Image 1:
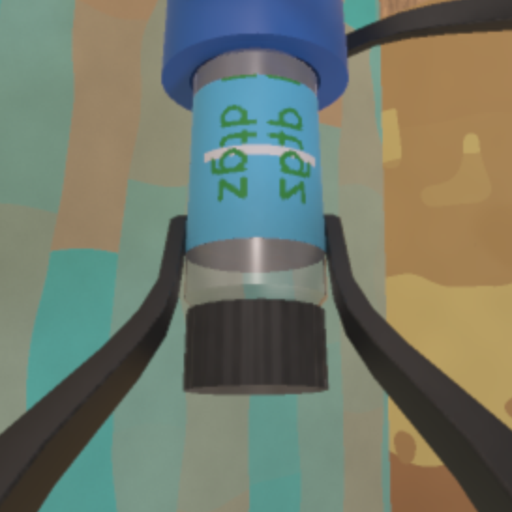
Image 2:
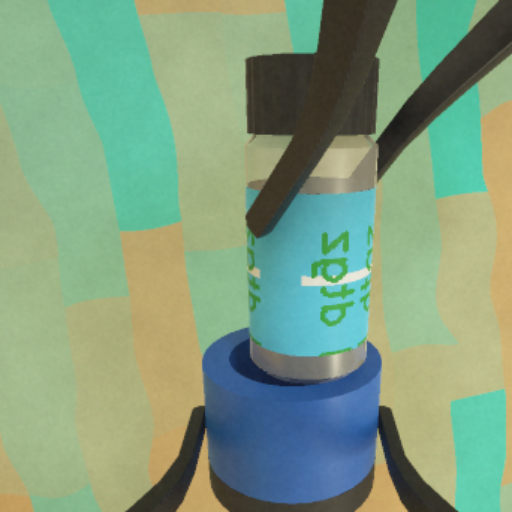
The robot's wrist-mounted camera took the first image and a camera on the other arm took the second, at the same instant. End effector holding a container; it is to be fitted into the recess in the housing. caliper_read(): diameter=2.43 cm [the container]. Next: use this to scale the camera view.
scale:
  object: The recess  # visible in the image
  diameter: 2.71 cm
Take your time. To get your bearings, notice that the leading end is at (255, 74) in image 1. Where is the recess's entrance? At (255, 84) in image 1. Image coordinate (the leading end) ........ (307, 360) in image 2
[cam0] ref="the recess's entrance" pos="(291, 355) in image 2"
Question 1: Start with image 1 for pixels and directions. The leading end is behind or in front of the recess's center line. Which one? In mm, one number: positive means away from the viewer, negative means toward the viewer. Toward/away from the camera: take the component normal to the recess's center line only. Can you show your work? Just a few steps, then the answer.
Image 1: leading end at (255, 74), recess at (255, 84)
Image 2: leading end at (307, 360), recess at (291, 355)
Let g be the gap along the axis, d the offset away from image 1's camera, and s the offset to the right in image 1
s ≈ 0.0 mm
In image 1 it looks -1.9 mm out along the axis: 0.88 g + 0.48 d = -1.9
In image 2 it looks 3.4 mm across the axis (right is positive): -0.78 d - 0.62 s = 3.4
Solving: g = 0.2 mm, d = -4.4 mm
Answer: -4.4
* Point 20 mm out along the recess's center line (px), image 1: (255, 175)
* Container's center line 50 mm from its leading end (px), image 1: (255, 338)
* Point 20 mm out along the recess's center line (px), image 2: (291, 266)
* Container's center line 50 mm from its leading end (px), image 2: (311, 107)
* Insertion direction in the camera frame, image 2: [0.00, 0.93, 0.36]
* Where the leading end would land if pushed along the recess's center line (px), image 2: (307, 361)
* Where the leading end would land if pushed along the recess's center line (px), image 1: (255, 73)
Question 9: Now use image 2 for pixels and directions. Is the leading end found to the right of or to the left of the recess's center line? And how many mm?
Right, 3.4 mm
